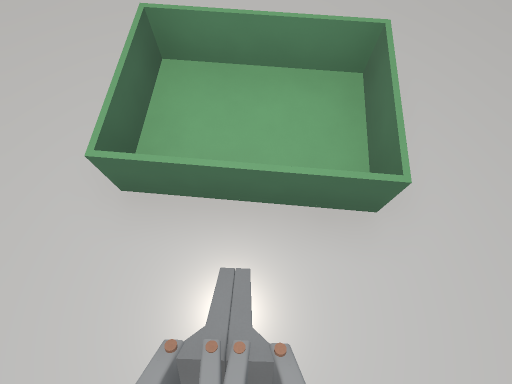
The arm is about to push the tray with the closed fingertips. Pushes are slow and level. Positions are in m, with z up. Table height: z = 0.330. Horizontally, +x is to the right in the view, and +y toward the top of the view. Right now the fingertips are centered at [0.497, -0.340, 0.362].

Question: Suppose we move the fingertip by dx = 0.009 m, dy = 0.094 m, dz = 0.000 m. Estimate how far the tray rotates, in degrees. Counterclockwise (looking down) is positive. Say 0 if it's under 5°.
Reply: 0

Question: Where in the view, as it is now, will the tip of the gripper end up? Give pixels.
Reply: [253, 127]

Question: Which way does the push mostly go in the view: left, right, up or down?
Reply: up

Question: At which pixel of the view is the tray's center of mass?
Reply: [255, 112]

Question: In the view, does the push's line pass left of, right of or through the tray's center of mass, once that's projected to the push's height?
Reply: Through it
